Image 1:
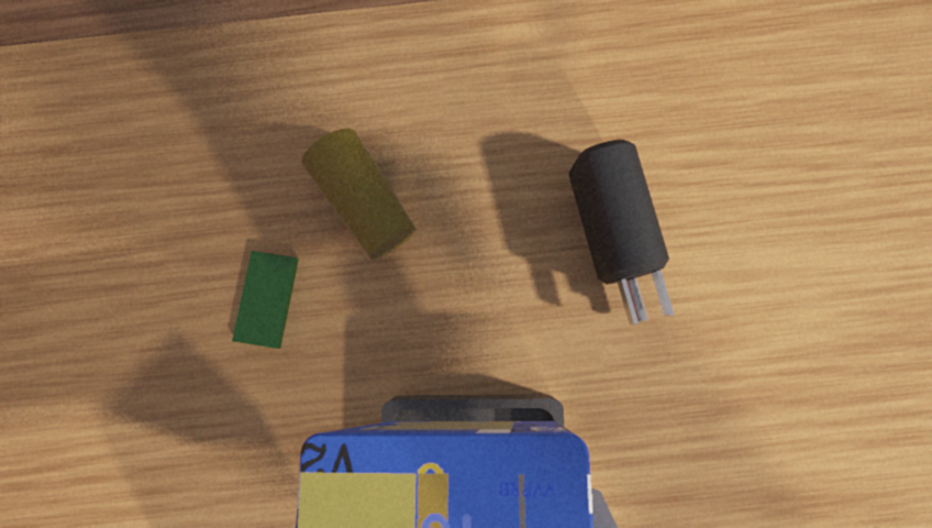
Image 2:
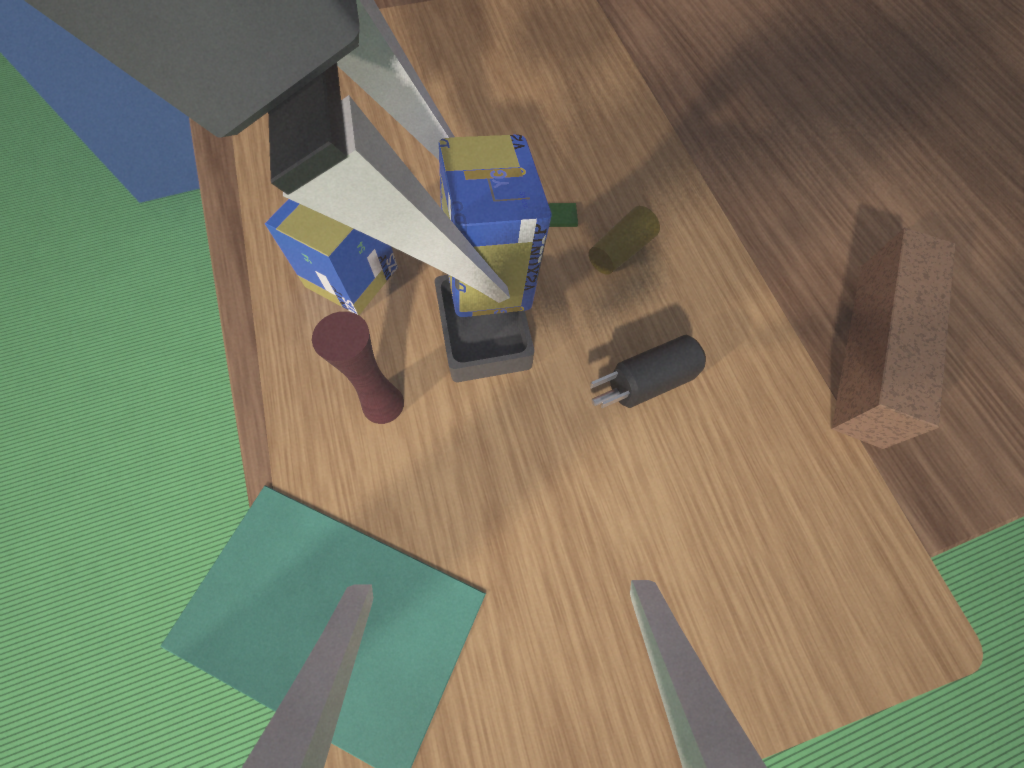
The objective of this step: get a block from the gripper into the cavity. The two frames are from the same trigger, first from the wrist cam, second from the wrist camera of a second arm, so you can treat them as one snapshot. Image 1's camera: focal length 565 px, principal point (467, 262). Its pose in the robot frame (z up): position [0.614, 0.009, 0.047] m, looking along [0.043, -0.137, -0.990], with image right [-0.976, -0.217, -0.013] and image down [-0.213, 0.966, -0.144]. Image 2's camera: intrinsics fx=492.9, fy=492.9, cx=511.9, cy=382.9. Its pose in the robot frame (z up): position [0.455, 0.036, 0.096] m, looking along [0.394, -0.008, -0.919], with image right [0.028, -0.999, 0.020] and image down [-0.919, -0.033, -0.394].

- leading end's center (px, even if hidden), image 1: (471, 494)
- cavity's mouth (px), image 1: (473, 473)
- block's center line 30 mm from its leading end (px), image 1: (458, 516)
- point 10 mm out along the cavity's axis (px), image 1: (472, 480)
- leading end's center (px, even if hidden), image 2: (485, 273)
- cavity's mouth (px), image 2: (482, 314)
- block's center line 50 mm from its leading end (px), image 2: (491, 193)
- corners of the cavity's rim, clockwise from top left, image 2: (439, 280), (509, 269), (529, 351), (453, 364)
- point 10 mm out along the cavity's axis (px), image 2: (482, 305)
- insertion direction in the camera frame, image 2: [-0.02, 0.39, 0.92]
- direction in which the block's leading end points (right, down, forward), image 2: [-0.10, 0.48, 0.87]
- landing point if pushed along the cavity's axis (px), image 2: (487, 313)
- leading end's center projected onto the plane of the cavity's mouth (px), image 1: (471, 464)
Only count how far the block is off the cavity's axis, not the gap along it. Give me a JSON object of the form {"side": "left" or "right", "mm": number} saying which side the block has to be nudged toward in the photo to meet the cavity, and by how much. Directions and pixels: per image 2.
{"side": "left", "mm": 2.9}
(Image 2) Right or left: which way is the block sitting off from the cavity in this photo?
right
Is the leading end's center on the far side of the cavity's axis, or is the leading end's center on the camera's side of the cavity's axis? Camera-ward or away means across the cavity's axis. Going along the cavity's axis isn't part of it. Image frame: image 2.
far side
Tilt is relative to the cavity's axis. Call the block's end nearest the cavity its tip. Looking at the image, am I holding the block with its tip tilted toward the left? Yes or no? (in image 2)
Yes
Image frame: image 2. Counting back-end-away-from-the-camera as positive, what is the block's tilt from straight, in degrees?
5 degrees
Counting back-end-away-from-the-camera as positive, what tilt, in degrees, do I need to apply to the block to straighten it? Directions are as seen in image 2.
-5 degrees
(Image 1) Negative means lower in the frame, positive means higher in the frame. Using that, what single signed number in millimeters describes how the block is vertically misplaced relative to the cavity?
+3.0 mm
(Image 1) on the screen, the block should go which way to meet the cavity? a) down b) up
a
